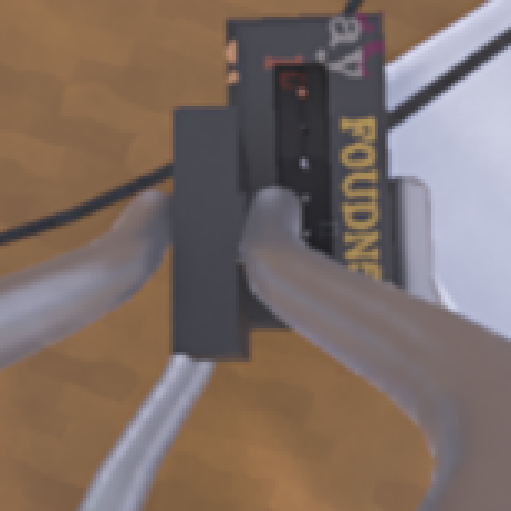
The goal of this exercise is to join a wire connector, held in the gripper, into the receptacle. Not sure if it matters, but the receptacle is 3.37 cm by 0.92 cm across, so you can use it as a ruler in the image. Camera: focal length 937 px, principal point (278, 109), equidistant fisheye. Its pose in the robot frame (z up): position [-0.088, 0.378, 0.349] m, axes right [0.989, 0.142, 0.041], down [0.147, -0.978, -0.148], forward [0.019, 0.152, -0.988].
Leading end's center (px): (223, 261)
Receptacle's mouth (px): (303, 162)
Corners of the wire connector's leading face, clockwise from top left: (198, 165), (248, 164), (250, 362), (197, 362)
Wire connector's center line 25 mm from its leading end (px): (206, 230)
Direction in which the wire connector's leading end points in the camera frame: [0.04, 0.33, 0.94]
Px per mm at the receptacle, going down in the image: 6.0
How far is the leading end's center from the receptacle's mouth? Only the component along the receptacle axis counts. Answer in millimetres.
Hard to tell from nearly end-on: probably 0 to 15 mm. A look from the side would settle it.
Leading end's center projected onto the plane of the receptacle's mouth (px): (226, 260)
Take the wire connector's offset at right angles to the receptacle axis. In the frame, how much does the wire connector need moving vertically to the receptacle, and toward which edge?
17 mm, toward the top edge
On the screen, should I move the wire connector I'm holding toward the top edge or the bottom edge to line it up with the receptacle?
top
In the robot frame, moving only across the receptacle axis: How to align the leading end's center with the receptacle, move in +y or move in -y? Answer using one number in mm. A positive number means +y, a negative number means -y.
18
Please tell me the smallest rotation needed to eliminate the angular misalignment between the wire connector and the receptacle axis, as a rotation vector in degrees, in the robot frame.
[13, -1, 1]
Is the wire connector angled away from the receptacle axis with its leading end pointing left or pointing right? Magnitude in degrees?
Left, 2.6°
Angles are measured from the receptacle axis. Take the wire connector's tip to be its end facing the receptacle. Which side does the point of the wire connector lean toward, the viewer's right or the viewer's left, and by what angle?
The viewer's left, 2.6°
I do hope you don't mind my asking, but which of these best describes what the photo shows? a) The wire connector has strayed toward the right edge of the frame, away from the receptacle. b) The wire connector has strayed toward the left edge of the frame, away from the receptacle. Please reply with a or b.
b
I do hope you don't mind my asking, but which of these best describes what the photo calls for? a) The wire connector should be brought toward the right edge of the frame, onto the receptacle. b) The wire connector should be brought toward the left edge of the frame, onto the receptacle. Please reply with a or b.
a
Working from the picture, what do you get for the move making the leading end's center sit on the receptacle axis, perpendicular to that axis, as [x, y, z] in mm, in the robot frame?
[10.3, 18.1, 2.1]
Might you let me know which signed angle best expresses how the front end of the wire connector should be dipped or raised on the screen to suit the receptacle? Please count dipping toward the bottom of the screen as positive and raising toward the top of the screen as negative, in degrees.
-12.4°
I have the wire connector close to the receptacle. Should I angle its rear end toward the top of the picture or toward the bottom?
Bottom
